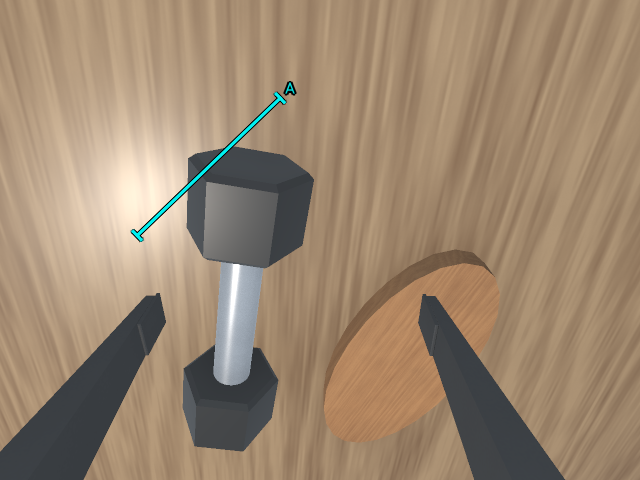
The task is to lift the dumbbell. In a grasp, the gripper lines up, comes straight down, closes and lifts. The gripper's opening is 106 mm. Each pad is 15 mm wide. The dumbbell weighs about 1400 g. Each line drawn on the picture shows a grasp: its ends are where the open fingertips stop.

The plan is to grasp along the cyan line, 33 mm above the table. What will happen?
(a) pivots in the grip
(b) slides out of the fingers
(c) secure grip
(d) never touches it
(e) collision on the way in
b

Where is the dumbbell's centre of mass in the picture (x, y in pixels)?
(237, 312)
